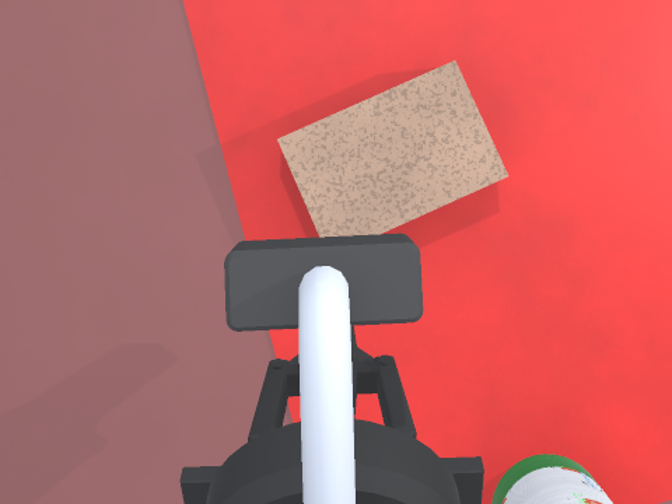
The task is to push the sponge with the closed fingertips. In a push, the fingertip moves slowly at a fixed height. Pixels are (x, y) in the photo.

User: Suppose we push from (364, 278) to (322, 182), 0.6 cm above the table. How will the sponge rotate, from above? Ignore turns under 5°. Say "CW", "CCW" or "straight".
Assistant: CW
